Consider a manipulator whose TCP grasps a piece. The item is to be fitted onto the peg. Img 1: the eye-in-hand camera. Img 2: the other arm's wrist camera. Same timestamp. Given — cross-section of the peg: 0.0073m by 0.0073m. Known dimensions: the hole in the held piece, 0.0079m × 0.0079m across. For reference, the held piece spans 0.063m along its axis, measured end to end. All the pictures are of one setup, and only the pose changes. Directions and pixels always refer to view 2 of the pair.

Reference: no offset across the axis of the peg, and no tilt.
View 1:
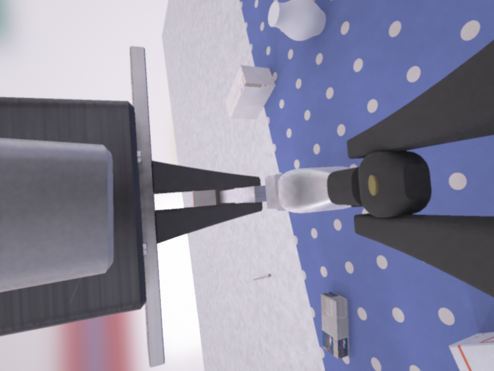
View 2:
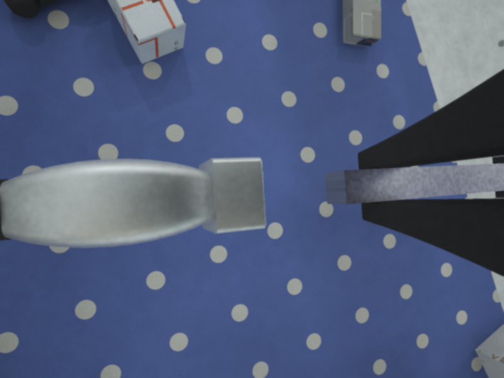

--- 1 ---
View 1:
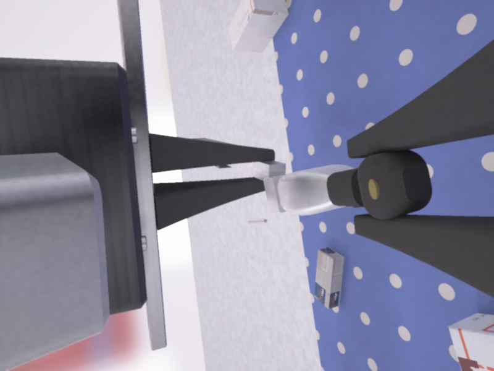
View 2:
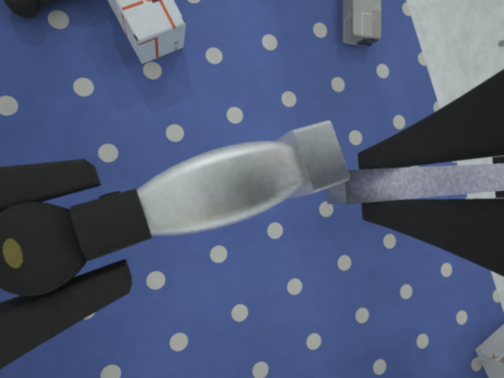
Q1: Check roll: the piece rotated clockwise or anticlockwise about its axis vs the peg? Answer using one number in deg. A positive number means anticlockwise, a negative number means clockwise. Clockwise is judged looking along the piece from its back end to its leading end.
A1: 5
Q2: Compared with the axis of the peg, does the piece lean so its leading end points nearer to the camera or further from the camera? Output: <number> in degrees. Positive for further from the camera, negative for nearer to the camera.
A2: 1
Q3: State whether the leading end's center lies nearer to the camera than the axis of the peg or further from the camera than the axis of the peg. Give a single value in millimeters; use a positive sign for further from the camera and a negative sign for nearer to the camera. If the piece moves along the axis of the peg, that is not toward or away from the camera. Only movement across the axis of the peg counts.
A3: 1
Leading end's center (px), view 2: [324, 155]
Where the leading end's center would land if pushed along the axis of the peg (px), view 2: [331, 155]

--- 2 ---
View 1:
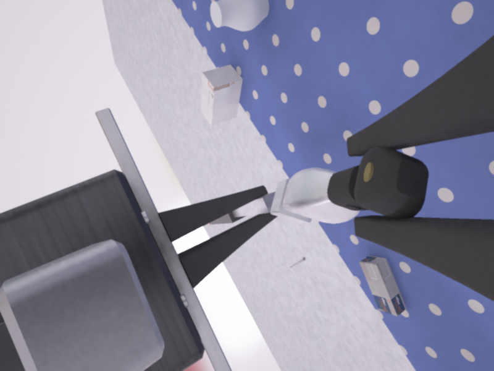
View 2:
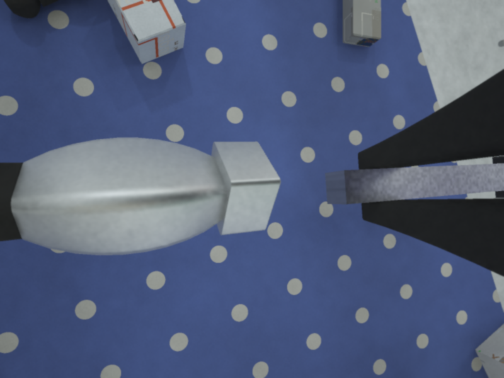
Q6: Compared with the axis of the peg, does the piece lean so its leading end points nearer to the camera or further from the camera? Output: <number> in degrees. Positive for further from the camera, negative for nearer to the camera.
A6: 1
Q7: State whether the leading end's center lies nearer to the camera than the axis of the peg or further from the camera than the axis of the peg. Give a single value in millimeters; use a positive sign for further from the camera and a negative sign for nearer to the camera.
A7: -1
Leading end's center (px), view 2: [261, 185]
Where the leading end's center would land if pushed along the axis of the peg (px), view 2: [337, 181]

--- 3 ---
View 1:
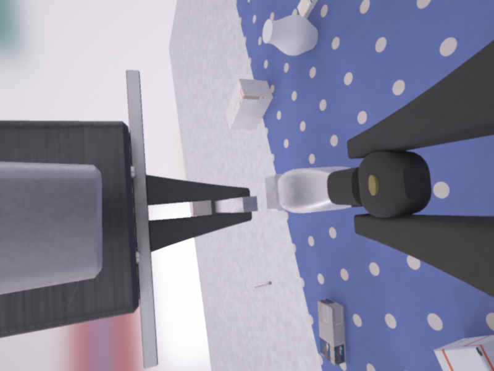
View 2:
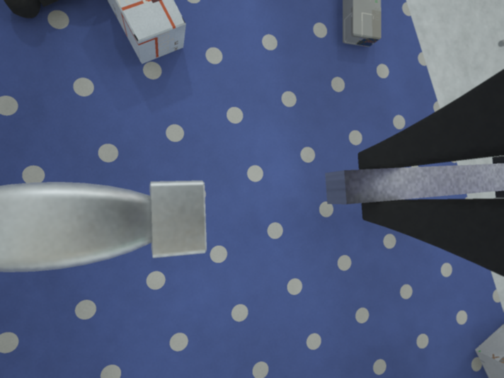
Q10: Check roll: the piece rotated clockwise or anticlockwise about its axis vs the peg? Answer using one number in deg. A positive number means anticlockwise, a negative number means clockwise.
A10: 0
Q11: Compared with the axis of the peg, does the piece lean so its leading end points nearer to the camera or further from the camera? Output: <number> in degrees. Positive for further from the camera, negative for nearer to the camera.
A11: -1
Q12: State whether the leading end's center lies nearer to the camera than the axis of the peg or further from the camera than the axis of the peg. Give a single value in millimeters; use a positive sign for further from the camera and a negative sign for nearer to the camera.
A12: 3
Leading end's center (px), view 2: [199, 215]
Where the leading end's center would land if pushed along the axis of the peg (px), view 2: [328, 204]

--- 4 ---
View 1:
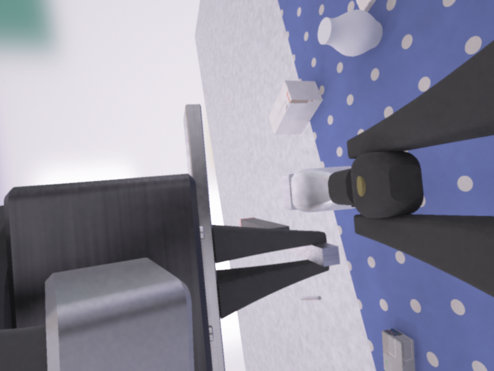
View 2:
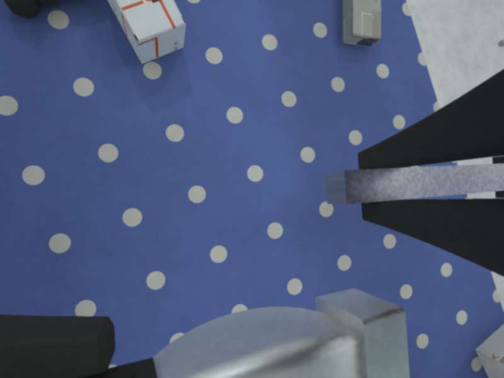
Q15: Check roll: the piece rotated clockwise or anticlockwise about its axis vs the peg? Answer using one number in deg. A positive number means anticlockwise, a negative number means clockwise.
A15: -1
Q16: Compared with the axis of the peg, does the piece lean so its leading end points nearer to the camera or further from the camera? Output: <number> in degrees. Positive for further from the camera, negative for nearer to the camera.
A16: 3
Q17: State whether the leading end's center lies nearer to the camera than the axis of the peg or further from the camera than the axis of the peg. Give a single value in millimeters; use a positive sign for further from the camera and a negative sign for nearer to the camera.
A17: -4
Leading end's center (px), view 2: [379, 331]
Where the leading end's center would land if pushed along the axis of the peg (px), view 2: [381, 330]

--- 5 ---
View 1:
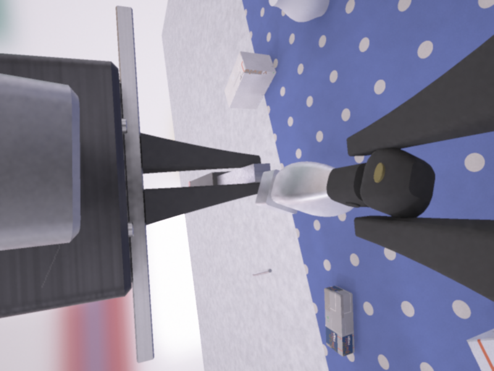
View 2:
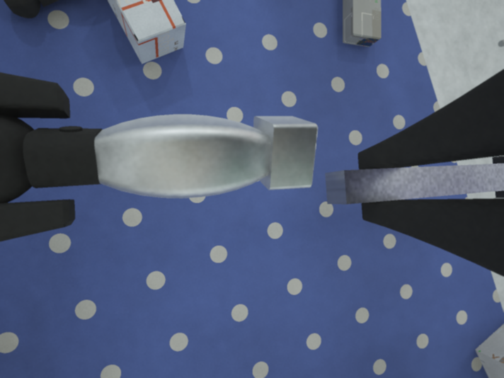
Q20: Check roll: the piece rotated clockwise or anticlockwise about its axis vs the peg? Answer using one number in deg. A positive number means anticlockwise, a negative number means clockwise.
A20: -21
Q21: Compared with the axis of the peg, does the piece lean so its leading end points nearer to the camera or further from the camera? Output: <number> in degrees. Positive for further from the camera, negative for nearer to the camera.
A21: -4
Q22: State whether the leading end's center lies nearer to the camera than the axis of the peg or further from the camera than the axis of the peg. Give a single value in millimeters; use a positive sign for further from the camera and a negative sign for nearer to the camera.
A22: 1
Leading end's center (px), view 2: [301, 150]
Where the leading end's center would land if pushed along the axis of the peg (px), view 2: [330, 149]
